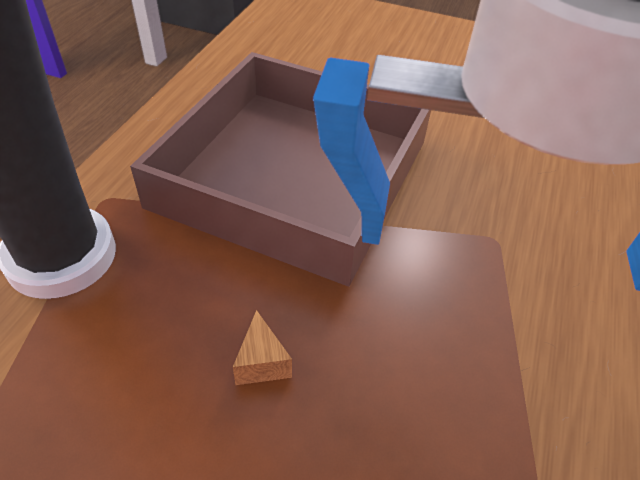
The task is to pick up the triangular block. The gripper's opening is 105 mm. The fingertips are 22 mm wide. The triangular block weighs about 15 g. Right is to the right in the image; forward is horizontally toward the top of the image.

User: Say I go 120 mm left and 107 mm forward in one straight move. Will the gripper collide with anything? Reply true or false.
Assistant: false
